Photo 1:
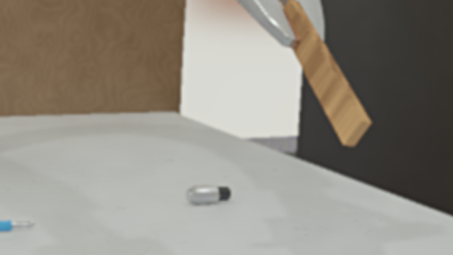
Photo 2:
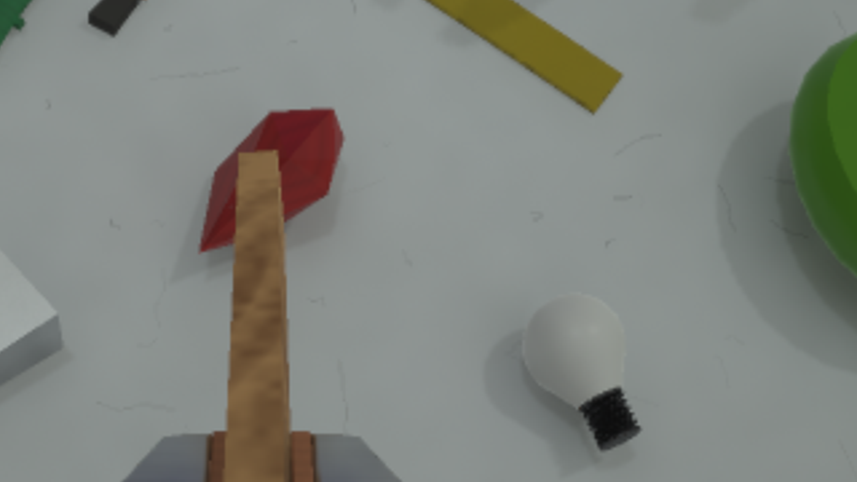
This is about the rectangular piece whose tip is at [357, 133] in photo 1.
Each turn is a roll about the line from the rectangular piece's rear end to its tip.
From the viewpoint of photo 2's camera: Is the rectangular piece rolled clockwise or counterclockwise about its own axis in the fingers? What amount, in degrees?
5° counterclockwise

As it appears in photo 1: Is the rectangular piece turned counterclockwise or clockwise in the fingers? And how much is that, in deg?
5° clockwise

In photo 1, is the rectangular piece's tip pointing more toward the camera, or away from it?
Toward

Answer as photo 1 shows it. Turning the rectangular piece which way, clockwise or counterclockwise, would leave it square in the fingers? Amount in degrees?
5° counterclockwise

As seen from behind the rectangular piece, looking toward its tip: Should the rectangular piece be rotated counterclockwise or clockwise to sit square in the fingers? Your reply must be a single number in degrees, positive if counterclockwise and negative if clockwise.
-5
